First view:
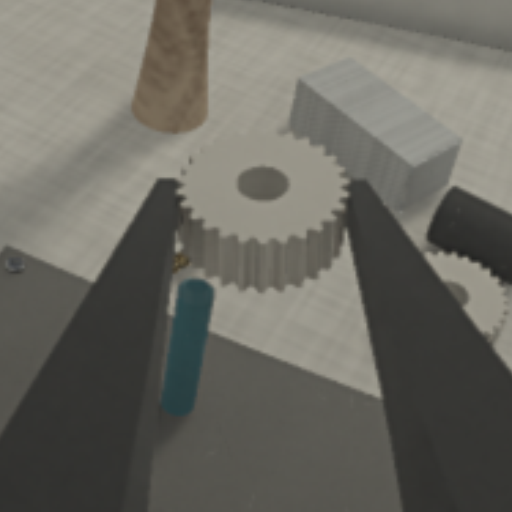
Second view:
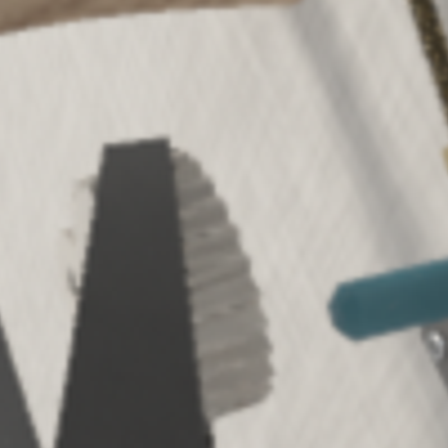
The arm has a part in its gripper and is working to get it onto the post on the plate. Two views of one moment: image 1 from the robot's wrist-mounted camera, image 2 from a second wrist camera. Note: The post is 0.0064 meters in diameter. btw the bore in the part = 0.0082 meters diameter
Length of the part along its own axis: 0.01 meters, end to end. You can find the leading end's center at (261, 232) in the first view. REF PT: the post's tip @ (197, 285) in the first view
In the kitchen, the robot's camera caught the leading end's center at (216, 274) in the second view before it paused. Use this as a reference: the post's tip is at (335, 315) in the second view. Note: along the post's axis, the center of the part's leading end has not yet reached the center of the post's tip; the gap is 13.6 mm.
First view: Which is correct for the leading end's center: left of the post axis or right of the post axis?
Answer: Right
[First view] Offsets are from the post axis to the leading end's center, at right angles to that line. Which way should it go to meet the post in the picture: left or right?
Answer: Left
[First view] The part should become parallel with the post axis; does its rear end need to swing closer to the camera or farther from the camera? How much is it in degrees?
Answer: Farther, 2 degrees
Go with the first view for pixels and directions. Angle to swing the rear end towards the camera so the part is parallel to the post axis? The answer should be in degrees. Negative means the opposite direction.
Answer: -2
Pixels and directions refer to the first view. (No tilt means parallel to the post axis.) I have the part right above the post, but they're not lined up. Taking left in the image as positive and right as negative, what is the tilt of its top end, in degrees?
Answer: 7°
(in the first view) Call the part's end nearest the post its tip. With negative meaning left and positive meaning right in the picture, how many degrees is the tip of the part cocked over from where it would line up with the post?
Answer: 7°
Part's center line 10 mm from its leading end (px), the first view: (262, 185)
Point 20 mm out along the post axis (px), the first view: (212, 196)
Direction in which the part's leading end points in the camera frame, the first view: [0.00, 0.81, 0.59]
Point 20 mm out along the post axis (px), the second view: (155, 358)
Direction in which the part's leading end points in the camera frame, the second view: [0.92, -0.29, 0.25]
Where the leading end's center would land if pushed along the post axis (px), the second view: (339, 246)
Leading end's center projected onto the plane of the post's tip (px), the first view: (249, 291)
